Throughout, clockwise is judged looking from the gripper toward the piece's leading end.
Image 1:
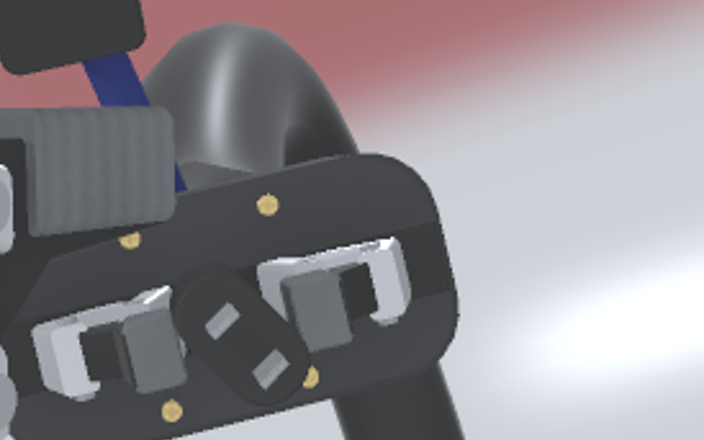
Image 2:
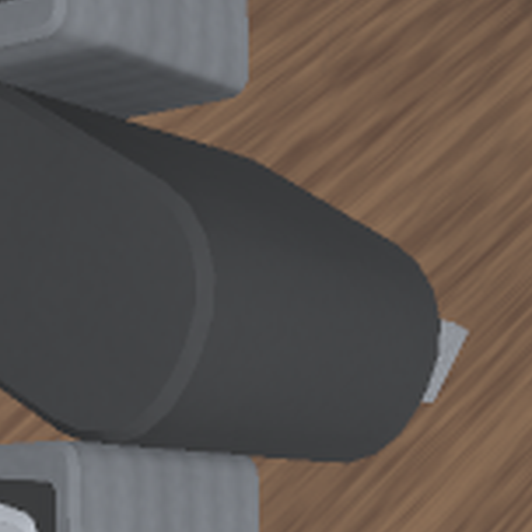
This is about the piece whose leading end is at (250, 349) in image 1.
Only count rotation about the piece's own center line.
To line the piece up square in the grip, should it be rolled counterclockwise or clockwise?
counterclockwise
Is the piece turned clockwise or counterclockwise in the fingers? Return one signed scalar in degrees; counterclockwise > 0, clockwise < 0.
-32
